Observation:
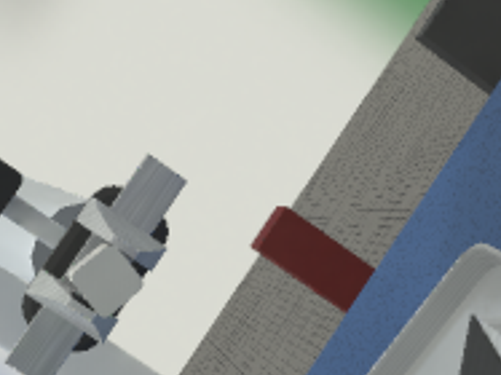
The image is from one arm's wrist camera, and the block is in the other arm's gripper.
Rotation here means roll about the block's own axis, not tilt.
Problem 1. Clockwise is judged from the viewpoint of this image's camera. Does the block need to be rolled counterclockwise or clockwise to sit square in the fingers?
counterclockwise

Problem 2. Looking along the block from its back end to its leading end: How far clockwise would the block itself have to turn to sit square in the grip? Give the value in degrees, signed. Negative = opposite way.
17
